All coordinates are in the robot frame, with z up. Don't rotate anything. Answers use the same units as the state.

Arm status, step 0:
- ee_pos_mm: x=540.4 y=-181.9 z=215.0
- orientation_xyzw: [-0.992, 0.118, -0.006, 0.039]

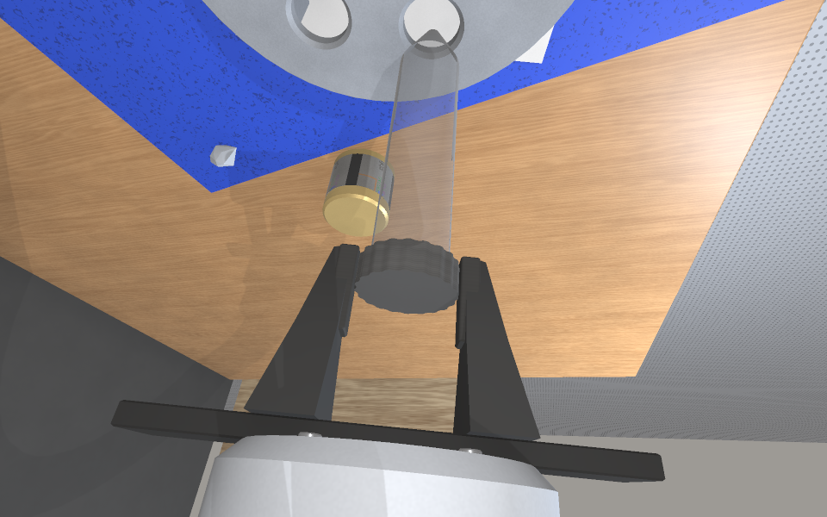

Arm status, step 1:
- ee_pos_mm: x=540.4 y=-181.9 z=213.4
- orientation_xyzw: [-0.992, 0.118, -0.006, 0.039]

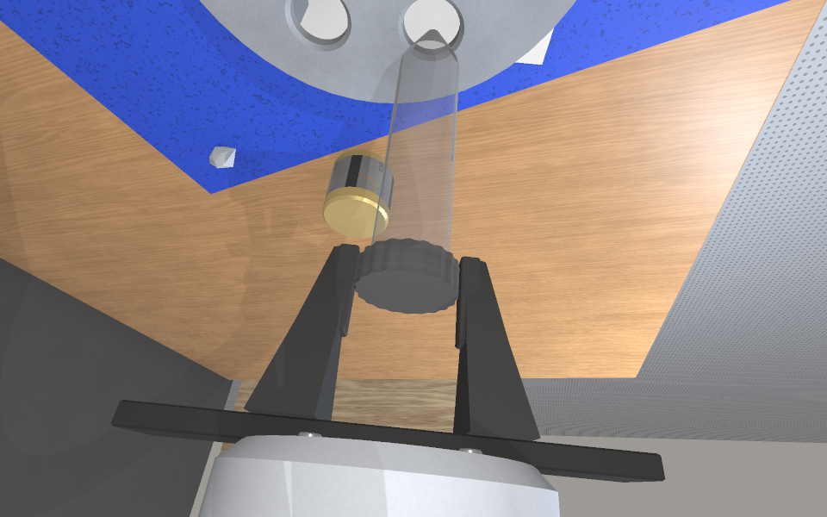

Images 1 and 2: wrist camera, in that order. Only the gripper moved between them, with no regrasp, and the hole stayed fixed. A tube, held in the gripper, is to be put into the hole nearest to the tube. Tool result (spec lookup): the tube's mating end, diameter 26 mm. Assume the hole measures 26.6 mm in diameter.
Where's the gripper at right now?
x=540.4 y=-181.9 z=213.4

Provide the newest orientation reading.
[-0.992, 0.118, -0.006, 0.039]

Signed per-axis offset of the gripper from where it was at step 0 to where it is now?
x=0.0 y=0.0 z=-1.6
